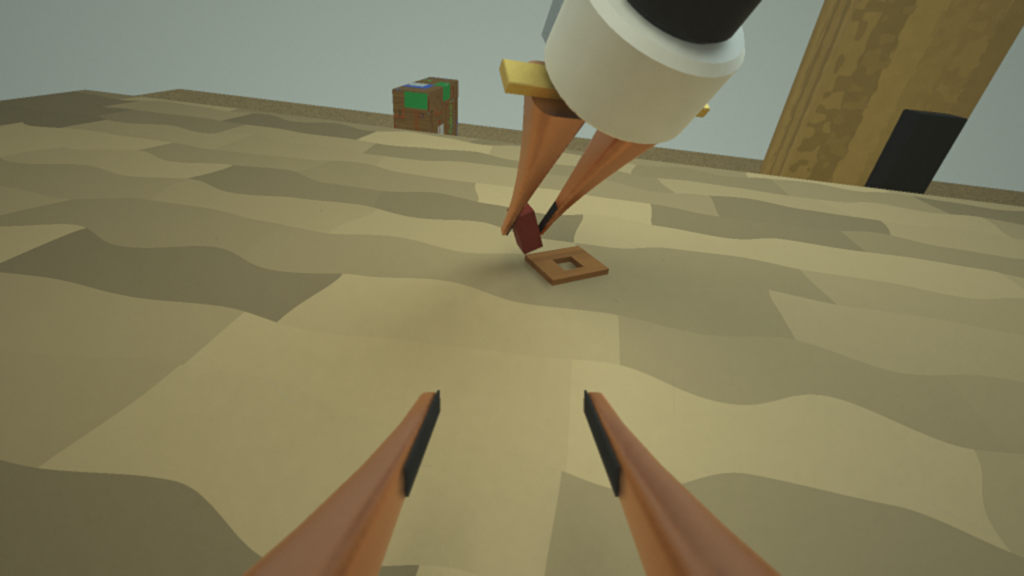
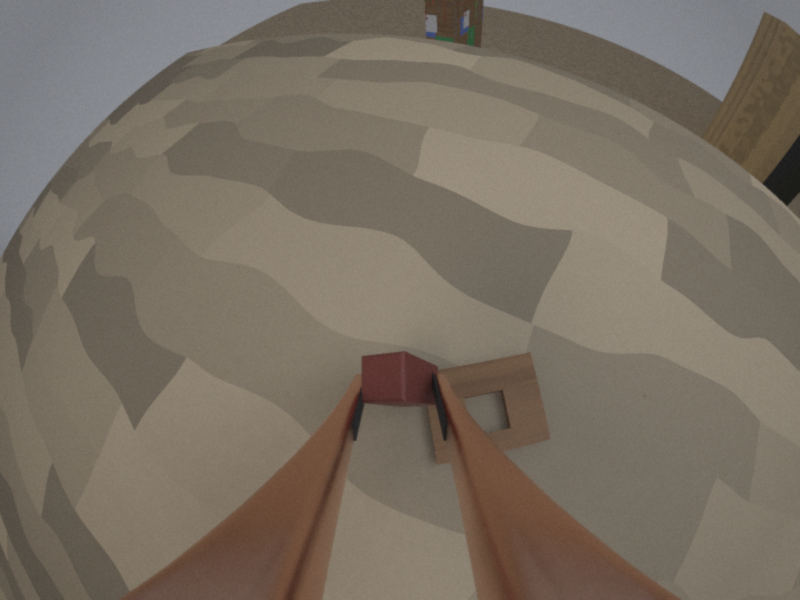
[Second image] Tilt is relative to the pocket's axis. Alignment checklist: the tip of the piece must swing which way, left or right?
left
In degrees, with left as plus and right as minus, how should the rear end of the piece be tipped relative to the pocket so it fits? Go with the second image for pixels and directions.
-21°
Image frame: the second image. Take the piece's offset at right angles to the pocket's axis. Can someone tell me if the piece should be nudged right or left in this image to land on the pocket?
It should be nudged right.
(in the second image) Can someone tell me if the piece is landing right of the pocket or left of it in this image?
It's landing left of it.
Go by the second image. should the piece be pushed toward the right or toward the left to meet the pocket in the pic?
toward the right
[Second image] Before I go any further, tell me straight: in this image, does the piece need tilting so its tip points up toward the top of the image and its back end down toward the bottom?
No
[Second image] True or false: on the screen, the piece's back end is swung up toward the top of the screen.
False
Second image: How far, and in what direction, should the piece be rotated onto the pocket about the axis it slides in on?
8 degrees counterclockwise
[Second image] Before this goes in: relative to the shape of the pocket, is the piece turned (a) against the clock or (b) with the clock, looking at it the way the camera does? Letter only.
b
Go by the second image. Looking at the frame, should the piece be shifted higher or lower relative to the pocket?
Lower
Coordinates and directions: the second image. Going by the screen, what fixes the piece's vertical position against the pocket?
Bring it lower
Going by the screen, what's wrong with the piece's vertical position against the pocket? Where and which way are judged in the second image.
It's high
